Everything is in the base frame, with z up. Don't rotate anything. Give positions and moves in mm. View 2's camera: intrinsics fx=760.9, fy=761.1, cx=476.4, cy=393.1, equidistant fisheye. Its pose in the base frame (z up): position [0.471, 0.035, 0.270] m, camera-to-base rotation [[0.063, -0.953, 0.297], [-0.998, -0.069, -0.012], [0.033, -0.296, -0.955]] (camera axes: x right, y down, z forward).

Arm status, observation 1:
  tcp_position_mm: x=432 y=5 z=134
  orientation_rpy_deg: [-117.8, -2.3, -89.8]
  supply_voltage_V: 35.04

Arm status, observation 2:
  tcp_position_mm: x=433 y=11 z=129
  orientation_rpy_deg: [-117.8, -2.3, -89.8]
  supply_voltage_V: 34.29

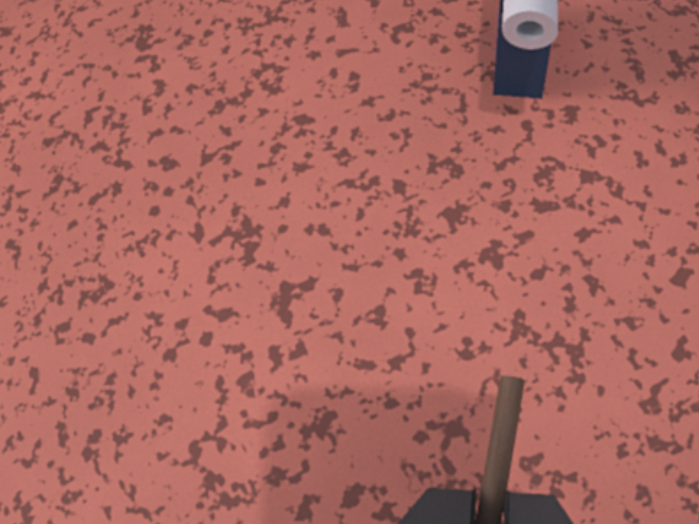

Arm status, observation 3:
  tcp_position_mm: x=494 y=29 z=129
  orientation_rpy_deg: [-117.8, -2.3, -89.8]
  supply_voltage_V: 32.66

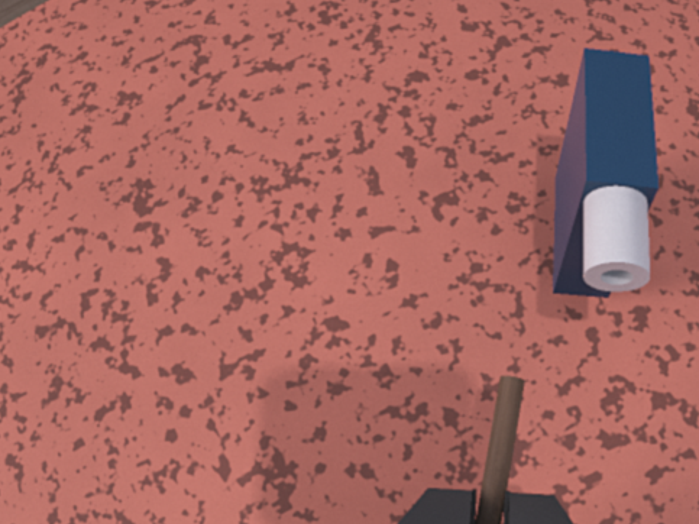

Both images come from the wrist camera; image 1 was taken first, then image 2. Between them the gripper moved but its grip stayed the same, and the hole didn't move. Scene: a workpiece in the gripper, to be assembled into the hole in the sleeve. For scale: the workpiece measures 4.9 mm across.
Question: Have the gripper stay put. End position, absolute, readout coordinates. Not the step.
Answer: x=494 y=29 z=129
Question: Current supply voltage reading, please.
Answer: 32.66 V
